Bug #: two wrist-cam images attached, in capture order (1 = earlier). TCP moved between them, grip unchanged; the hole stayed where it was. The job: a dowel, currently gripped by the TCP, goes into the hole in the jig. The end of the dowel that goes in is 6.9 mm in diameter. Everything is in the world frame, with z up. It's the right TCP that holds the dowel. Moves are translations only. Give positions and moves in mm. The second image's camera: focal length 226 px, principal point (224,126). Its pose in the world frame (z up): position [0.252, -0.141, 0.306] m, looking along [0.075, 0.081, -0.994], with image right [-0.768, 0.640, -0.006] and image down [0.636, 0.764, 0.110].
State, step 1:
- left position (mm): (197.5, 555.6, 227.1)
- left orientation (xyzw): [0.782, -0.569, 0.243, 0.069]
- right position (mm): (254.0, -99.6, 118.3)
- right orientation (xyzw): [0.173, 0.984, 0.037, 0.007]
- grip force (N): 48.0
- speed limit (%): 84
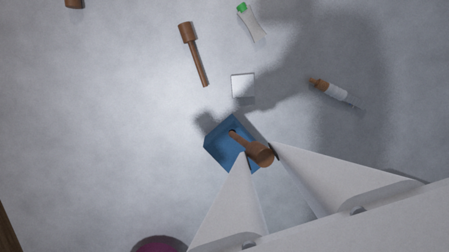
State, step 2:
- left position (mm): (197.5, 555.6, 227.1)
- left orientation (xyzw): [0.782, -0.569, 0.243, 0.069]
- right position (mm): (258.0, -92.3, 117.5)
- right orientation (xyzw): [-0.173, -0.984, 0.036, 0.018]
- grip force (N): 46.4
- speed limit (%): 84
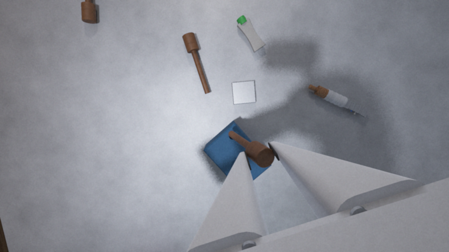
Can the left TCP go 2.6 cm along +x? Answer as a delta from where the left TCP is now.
(26.0, 0.0, 0.0)

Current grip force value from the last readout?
46.4 N
